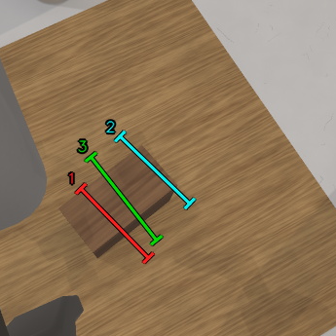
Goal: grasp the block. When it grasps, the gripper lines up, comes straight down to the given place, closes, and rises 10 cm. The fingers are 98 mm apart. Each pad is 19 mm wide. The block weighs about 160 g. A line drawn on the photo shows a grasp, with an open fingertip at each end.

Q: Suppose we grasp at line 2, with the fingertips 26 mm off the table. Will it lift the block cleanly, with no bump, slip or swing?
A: Yes
